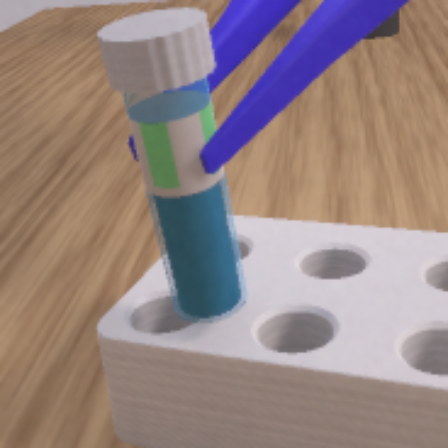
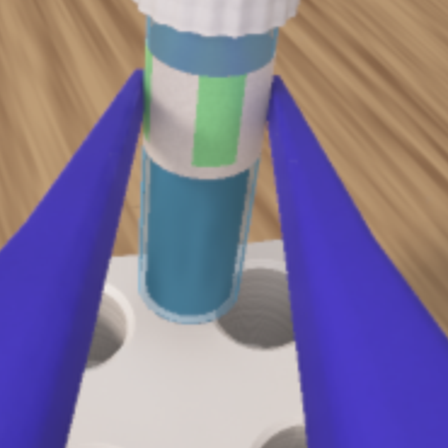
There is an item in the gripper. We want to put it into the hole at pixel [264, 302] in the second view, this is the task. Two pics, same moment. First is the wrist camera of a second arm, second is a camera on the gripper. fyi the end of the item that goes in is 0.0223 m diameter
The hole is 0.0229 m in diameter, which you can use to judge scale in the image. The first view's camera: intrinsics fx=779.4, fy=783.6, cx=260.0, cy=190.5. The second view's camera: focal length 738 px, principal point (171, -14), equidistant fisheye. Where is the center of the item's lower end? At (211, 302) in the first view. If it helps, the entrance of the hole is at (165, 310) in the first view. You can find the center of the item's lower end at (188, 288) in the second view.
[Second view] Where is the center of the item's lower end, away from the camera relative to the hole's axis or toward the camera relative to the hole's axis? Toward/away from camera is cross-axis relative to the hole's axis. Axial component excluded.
Toward

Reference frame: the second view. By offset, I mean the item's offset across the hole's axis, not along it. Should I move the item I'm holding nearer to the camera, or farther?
I should move it farther.
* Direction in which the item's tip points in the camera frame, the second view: [-0.05, 0.90, 0.44]
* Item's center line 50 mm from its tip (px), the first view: (179, 152)

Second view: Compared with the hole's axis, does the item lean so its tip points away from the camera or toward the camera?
Toward
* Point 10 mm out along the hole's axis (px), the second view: (269, 278)
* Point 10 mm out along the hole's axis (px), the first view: (161, 282)
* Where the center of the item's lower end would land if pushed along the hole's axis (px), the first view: (213, 321)

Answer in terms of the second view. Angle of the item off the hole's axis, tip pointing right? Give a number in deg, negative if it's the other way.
0
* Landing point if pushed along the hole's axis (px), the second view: (187, 304)
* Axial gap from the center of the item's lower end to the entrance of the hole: 0.006 m

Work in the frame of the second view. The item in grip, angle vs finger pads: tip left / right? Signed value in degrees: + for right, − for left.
-2

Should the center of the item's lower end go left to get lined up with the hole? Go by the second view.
No

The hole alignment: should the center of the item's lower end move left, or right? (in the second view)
Right
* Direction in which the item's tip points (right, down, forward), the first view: [0.15, 0.88, 0.45]

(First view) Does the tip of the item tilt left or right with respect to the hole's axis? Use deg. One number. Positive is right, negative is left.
5

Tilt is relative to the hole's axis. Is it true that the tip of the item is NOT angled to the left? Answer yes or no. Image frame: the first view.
yes
